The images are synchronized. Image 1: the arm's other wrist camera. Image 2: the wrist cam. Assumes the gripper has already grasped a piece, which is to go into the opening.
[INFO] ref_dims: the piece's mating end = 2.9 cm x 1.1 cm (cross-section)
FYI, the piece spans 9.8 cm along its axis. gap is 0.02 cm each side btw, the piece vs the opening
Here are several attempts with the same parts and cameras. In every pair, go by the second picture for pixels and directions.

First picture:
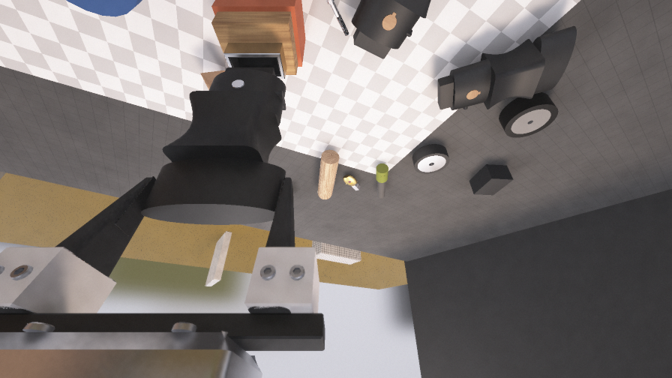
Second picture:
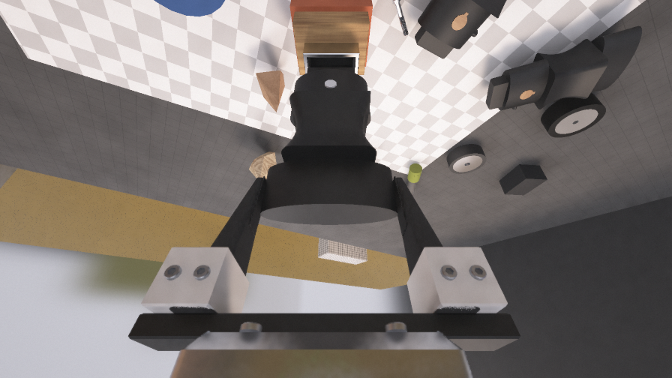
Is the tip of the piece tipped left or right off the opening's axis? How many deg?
0 degrees
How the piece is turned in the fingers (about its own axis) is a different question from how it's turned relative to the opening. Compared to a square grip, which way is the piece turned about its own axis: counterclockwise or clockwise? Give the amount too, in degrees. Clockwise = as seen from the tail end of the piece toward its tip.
0 degrees
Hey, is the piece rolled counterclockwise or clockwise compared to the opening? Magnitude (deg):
0 degrees
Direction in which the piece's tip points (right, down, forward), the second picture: [0.00, -0.85, 0.52]
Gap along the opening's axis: 9 mm

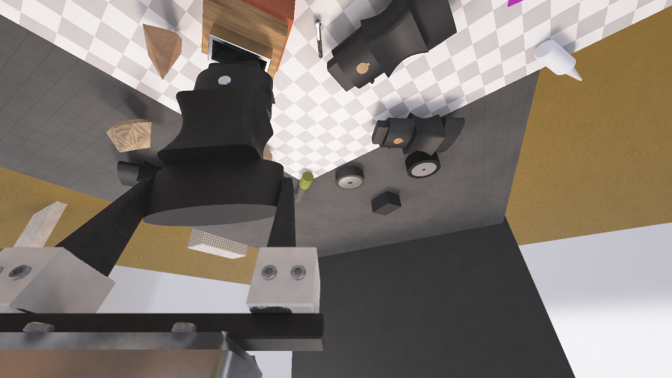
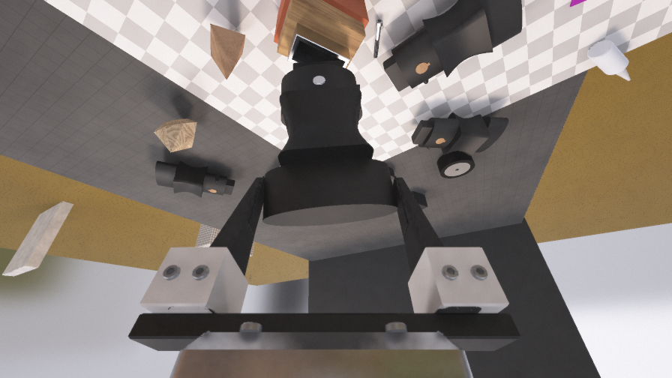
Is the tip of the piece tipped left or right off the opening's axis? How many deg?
Left, 3 degrees
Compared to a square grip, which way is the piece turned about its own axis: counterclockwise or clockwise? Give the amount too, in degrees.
0 degrees
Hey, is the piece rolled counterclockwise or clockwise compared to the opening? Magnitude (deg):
Counterclockwise, 27 degrees
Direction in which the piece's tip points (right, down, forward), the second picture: [-0.10, -0.87, 0.47]
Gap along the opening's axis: 6 mm

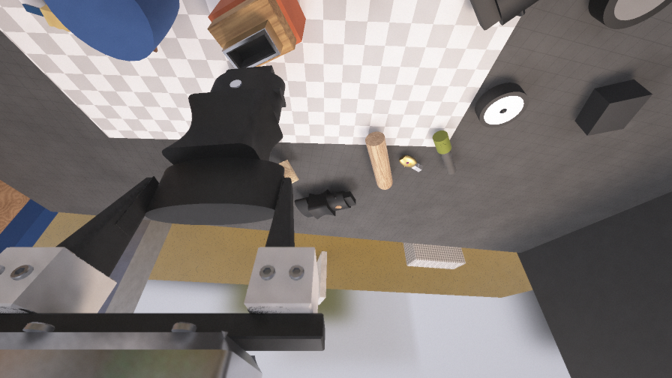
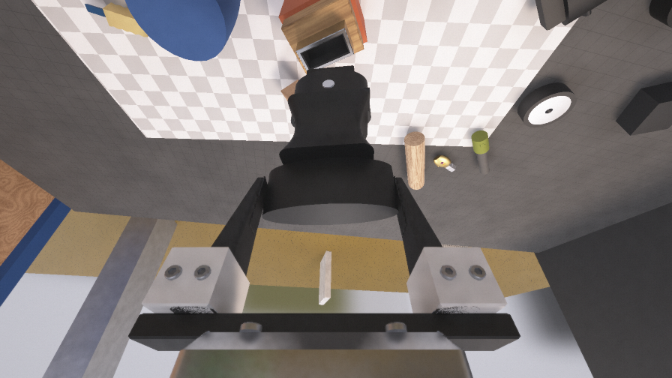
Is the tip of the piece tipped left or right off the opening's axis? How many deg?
Left, 1 degree
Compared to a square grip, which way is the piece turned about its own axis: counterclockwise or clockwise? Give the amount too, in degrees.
Counterclockwise, 6 degrees
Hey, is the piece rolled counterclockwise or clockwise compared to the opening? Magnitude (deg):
Clockwise, 18 degrees
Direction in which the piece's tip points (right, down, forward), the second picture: [0.00, -0.85, 0.52]
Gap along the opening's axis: 21 mm
